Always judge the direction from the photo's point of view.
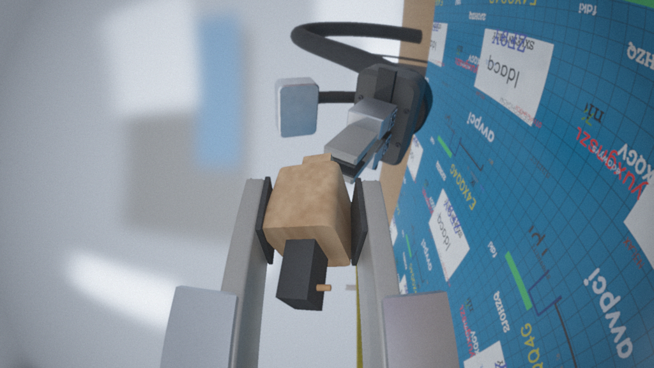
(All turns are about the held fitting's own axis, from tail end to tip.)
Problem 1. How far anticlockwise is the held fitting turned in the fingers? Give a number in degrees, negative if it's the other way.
17
